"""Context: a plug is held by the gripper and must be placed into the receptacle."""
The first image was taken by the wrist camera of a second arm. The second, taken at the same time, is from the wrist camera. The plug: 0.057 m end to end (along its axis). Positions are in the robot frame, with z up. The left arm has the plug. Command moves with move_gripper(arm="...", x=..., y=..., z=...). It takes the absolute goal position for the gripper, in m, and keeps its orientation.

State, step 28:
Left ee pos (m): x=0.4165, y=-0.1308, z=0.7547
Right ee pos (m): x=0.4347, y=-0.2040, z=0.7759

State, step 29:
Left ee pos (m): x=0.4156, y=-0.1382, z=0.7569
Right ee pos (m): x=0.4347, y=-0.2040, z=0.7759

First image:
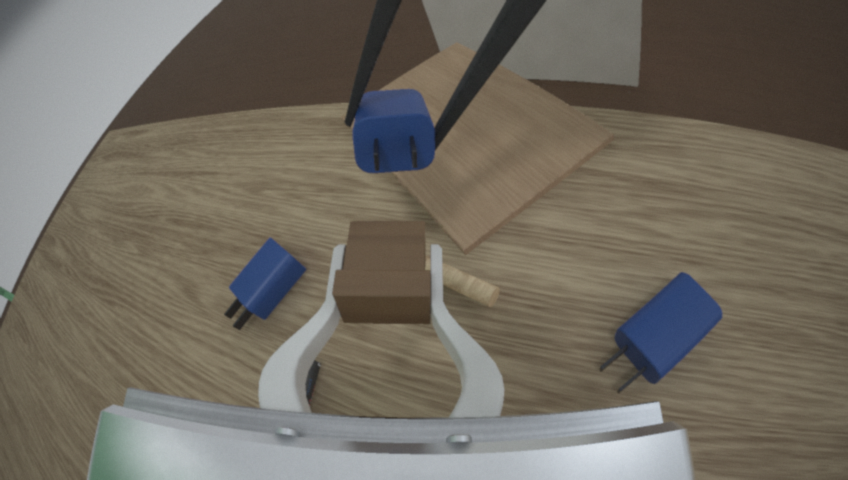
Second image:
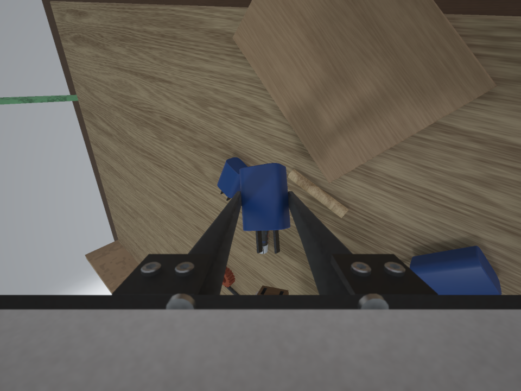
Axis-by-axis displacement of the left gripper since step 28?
x=-0.0009, y=-0.0074, z=0.0022
